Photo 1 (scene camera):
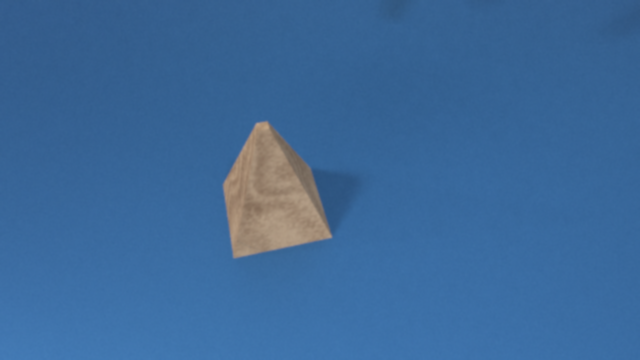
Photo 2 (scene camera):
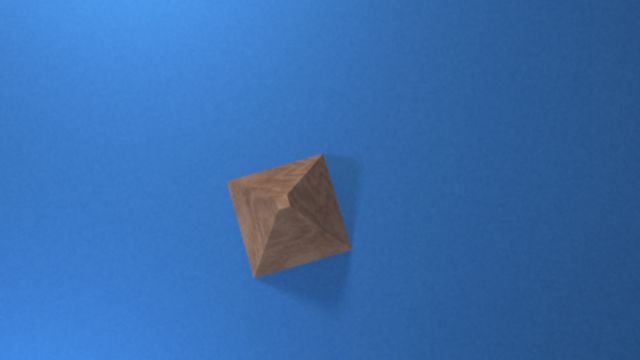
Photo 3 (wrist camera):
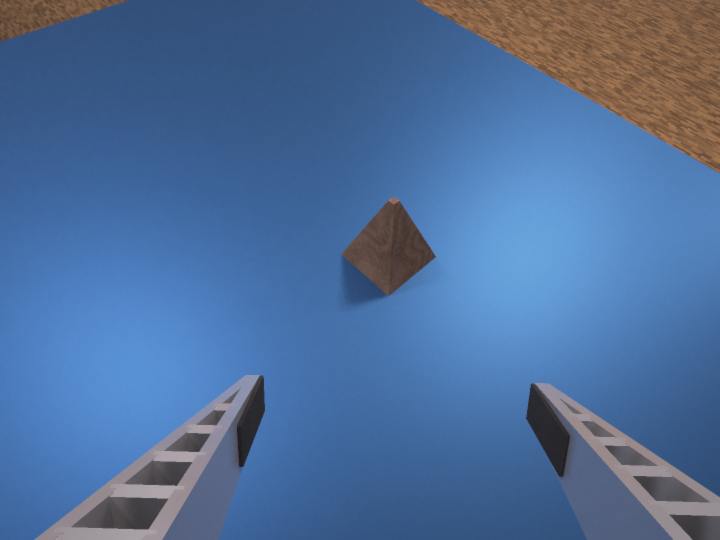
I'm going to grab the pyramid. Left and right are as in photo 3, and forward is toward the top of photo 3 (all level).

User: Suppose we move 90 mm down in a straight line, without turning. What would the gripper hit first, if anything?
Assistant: Nothing
